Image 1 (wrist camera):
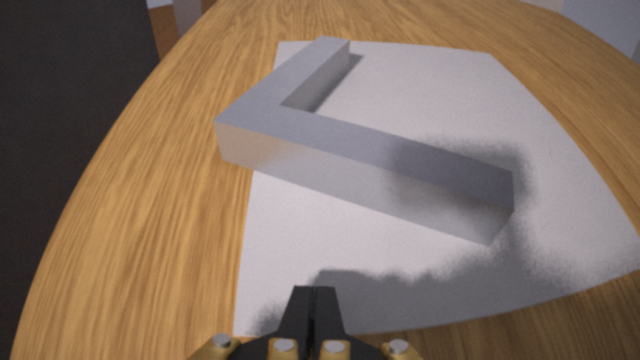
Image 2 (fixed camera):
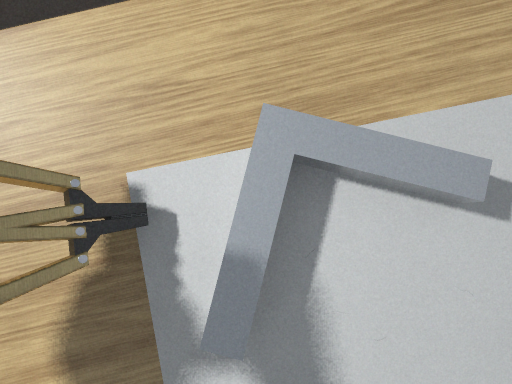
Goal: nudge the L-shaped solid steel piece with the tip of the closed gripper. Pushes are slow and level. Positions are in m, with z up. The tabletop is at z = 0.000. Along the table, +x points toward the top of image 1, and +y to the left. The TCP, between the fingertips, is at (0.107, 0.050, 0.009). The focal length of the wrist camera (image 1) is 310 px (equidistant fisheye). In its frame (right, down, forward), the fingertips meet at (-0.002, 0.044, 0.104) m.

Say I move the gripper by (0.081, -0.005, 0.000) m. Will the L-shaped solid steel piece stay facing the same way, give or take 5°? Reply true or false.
true

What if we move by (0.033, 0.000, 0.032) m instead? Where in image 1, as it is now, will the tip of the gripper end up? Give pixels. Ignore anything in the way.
(313, 175)

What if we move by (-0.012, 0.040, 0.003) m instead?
(196, 325)
